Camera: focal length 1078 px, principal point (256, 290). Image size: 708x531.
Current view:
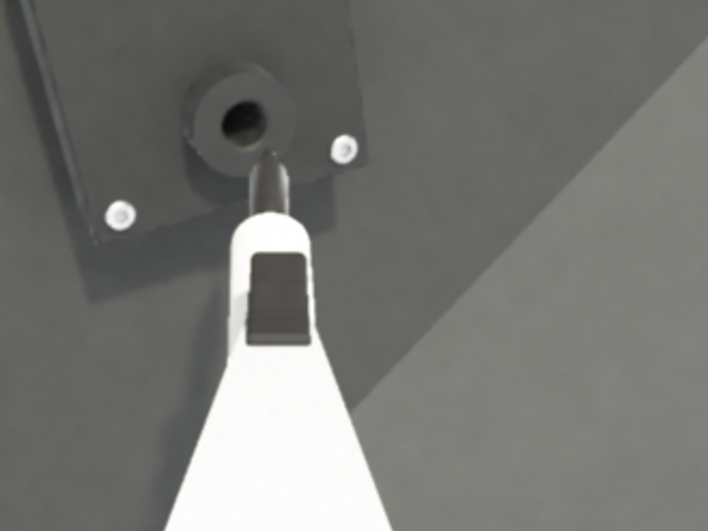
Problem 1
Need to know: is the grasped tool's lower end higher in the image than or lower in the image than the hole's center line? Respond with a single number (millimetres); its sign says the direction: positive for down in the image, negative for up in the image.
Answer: 1
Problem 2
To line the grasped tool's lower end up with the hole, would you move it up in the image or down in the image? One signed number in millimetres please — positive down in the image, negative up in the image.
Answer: -1
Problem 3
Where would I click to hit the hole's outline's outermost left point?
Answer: (222, 128)
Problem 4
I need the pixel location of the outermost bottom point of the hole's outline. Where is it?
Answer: (245, 148)
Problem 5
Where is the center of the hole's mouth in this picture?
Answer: (245, 125)
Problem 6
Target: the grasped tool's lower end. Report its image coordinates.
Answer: (268, 149)
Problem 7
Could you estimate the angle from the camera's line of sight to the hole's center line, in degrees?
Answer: 25°
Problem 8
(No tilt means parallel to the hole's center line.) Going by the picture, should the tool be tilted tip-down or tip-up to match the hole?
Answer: tip-down
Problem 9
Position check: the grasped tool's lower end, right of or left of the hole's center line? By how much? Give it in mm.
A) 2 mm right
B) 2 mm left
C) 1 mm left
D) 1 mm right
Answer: D
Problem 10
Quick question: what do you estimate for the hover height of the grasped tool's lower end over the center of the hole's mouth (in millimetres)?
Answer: 11 mm
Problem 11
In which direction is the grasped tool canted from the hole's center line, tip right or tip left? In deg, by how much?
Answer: right, 18°
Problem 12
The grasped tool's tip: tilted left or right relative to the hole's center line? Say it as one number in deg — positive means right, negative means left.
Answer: 18
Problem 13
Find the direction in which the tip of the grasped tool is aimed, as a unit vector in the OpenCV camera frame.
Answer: [0.00, -0.61, 0.79]
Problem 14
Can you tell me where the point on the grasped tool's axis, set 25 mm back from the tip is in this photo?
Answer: (269, 234)
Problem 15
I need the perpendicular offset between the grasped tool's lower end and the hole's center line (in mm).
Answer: 1 mm
